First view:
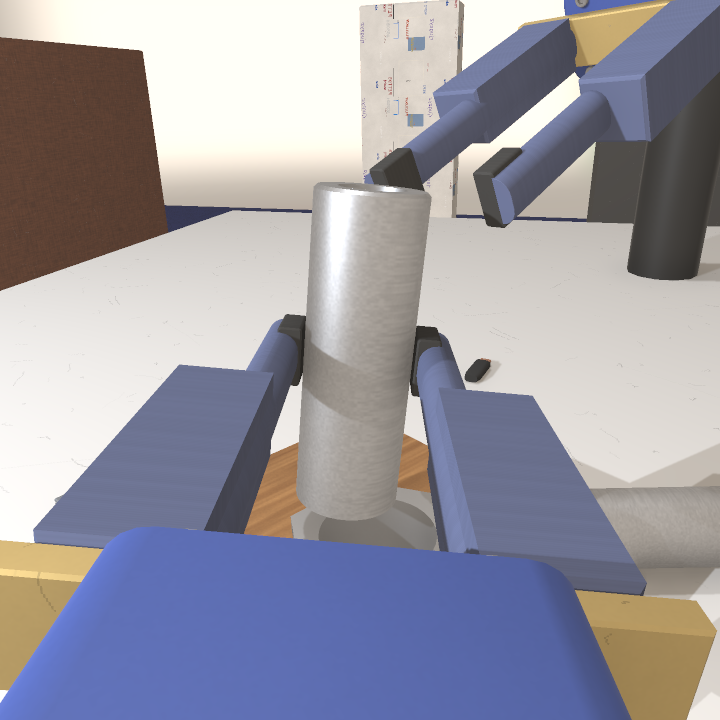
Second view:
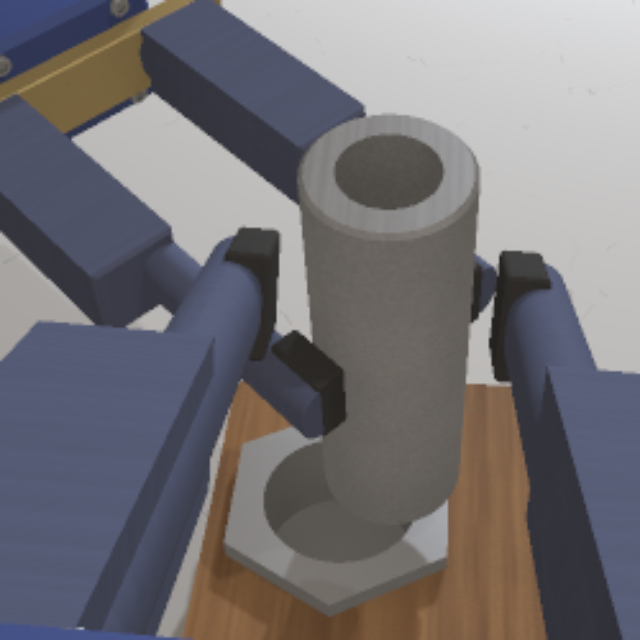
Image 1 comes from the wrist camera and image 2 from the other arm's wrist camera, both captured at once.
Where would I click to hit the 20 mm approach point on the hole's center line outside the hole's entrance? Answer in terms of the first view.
(376,479)

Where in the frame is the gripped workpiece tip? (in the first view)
(346,491)

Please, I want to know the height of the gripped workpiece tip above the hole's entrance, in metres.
0.0107

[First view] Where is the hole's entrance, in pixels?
(377,533)

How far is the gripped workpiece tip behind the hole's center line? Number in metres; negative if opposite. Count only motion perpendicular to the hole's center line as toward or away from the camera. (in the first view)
0.0075

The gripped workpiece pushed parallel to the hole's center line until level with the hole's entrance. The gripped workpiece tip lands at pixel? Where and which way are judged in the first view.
(347,518)

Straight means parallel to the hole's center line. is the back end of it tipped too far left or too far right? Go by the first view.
right

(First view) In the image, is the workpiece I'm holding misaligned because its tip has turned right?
No

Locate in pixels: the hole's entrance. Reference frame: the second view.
(340,497)

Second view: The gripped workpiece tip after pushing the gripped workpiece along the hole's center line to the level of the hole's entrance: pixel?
(390,492)

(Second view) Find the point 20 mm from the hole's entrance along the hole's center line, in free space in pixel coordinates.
(340,443)

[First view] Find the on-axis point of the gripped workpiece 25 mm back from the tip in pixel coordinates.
(352,420)

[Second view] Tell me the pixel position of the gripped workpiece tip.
(392,464)

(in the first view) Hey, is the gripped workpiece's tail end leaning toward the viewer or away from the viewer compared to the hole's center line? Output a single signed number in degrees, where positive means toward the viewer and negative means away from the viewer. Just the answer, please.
-3

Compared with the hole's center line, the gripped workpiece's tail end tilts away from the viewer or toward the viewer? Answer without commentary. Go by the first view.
Away

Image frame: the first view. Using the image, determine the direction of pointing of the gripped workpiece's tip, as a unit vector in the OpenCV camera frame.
[-0.08, 0.94, 0.33]

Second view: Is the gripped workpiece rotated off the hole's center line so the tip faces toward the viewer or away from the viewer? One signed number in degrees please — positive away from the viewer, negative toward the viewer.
7

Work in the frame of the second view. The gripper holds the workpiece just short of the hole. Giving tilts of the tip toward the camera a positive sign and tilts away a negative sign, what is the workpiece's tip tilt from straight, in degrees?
-7°

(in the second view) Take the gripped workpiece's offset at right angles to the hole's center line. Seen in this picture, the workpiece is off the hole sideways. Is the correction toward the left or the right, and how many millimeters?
Toward the left, 12.1 mm
